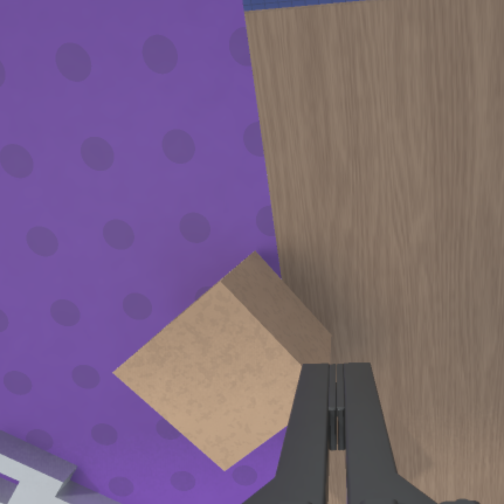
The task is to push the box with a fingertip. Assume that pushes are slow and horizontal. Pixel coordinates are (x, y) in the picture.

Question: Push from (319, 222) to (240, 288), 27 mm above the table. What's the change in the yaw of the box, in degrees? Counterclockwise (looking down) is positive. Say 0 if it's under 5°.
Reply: 31
